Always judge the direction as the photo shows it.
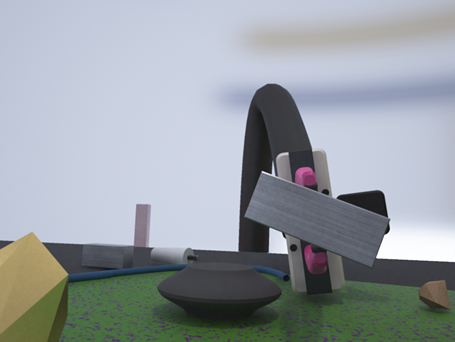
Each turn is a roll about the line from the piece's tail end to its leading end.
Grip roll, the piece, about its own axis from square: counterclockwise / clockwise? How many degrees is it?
28.0° clockwise
